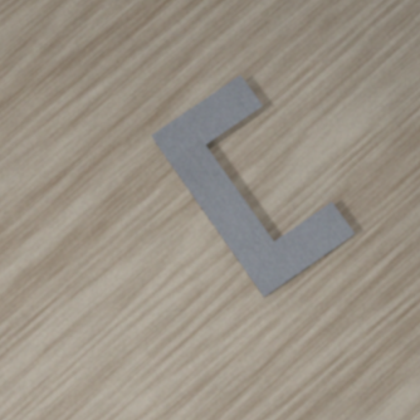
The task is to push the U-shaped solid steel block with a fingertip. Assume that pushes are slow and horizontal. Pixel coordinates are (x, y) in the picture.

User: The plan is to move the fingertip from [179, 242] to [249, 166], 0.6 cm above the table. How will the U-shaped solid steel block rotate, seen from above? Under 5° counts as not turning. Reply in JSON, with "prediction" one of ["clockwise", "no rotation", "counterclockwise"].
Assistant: {"prediction": "clockwise"}
